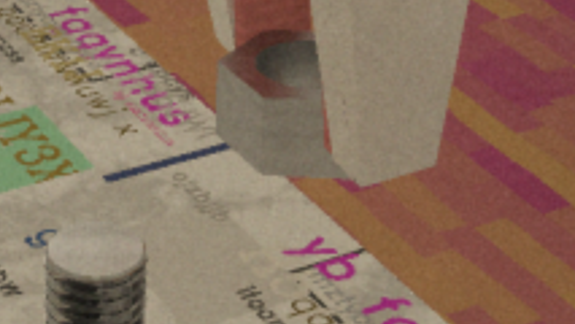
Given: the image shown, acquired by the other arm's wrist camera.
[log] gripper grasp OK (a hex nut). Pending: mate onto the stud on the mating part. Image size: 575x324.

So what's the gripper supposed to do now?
Swing the hex nut's tail end 4 deg nearer to the camera, pivoting on its lower end. Move the hex nut 16.1 mm to the left and 12.1 mm nearer to the camera. Then push it straight on.
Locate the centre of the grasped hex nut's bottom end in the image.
[307, 141]
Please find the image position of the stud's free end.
[95, 248]
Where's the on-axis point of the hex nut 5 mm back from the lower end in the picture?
[310, 84]
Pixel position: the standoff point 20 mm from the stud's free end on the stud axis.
[96, 12]
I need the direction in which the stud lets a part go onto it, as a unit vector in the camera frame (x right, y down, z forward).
[0.00, 0.87, 0.50]
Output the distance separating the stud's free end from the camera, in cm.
13.6 cm
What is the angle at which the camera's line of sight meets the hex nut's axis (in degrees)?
63 deg
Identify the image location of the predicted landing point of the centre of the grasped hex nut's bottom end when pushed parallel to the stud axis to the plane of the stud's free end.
[305, 171]
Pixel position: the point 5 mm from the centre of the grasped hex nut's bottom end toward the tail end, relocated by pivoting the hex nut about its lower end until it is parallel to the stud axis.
[311, 86]
